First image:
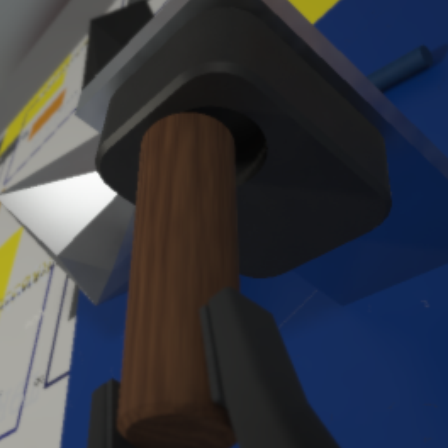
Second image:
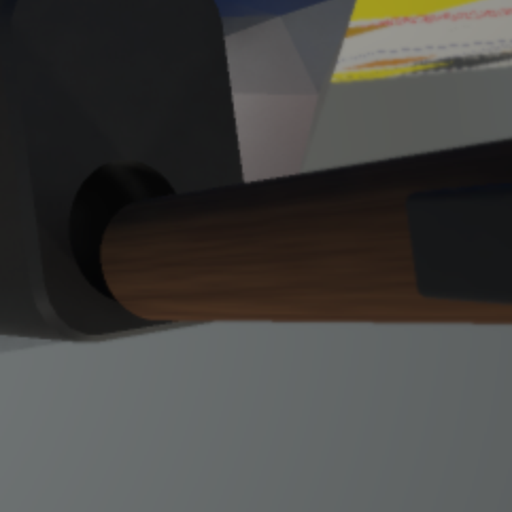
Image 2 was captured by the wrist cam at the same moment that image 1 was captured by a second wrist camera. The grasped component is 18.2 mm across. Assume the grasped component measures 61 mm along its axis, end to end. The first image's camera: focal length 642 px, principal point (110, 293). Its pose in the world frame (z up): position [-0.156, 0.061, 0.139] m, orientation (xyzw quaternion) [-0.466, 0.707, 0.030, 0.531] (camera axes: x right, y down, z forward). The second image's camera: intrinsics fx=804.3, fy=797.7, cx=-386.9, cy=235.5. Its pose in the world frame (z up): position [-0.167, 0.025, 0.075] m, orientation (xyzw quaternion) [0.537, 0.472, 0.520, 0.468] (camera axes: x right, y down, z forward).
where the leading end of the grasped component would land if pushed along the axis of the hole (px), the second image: (142, 260)

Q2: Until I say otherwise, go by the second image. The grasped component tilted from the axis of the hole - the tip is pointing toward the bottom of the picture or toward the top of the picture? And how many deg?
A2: 3° down

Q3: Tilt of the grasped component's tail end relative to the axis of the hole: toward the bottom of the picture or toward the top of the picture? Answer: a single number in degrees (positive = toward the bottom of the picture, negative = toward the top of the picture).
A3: -3
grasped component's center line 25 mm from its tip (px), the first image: (184, 243)
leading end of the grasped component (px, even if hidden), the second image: (147, 260)
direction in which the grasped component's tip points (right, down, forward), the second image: [-0.18, 0.09, 0.98]
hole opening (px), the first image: (210, 151)
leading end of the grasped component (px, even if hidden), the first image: (187, 145)
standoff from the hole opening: 0.7 mm
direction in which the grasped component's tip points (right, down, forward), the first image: [0.09, -0.81, 0.58]

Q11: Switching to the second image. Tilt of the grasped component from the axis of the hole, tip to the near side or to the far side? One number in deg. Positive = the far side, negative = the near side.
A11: 3
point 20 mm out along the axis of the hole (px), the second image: (265, 222)
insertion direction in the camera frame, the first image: [0.16, -0.81, 0.56]
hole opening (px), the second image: (129, 231)
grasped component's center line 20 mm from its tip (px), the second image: (279, 249)
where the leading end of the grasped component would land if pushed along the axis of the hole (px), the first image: (187, 143)
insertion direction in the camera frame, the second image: [-0.24, 0.05, 0.97]
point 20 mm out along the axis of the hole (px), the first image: (202, 227)

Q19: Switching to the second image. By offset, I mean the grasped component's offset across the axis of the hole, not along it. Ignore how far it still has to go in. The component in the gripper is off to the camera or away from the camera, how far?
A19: Away from the camera, 2.1 mm.

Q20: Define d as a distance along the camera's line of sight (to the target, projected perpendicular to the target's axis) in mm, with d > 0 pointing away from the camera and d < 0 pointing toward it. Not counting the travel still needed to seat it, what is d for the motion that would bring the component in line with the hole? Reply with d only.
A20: -2.1
